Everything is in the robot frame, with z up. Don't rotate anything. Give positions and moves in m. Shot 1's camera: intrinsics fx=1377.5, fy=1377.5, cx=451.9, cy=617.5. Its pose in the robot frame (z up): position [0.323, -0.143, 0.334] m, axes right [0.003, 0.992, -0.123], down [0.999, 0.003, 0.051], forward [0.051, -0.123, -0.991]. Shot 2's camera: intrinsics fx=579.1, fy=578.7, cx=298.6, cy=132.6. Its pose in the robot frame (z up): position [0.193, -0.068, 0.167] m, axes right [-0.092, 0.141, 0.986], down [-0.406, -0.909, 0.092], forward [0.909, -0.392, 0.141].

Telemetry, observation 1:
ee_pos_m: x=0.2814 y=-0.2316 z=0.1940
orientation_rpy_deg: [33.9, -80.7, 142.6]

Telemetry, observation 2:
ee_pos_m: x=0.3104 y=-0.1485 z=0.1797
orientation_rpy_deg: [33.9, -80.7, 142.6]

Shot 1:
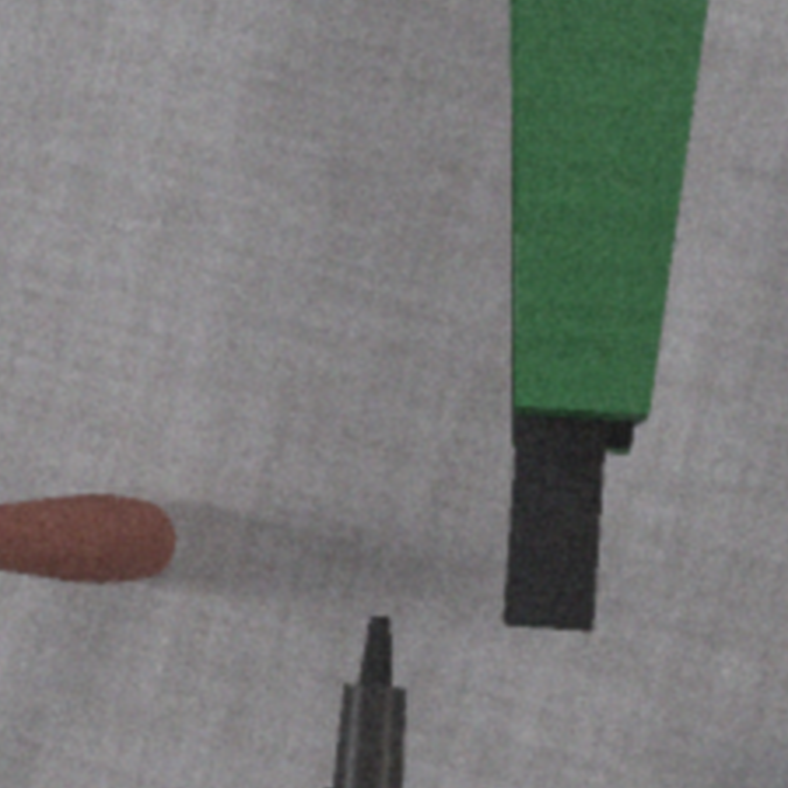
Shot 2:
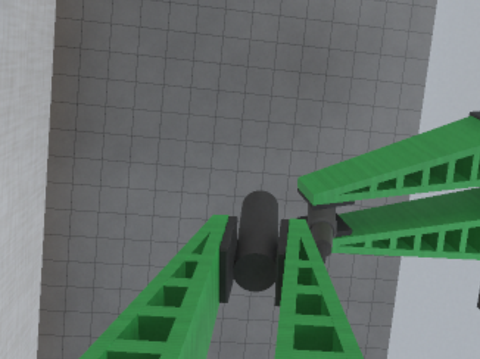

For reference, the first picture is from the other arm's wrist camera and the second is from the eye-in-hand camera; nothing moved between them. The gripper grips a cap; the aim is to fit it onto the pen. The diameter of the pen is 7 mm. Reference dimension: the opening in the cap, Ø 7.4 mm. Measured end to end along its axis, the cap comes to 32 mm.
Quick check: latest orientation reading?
[33.9, -80.7, 142.6]
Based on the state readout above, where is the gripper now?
x=0.3104 y=-0.1485 z=0.1797
